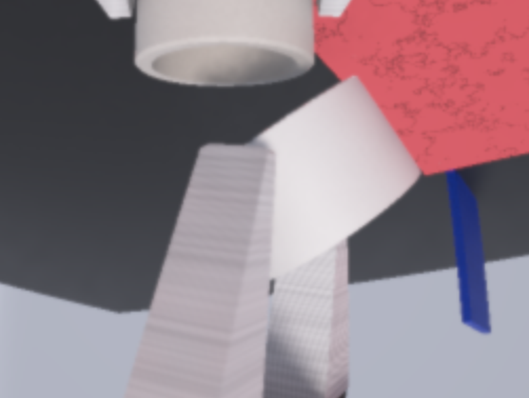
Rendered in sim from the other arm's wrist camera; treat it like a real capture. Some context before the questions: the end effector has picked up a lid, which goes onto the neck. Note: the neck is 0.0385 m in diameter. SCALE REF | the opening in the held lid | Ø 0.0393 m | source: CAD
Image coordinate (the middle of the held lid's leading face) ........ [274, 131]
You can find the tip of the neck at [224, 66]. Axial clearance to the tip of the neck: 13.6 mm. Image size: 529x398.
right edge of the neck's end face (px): [310, 66]
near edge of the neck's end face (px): [220, 41]
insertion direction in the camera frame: [0.00, -1.00, 0.03]
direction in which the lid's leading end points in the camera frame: [-0.57, -0.82, -0.02]
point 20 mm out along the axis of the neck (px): [224, 158]
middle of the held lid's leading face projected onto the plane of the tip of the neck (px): [273, 71]
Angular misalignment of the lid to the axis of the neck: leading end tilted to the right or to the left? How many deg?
left, 34 degrees
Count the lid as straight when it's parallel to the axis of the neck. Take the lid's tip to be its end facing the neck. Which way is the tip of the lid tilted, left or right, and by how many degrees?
Left, 34 degrees
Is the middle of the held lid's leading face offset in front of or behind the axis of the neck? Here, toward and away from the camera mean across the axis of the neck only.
behind
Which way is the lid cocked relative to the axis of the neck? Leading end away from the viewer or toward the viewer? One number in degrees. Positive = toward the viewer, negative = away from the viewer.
4
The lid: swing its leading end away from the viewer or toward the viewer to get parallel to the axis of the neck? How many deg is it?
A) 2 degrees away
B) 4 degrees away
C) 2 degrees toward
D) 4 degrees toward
B
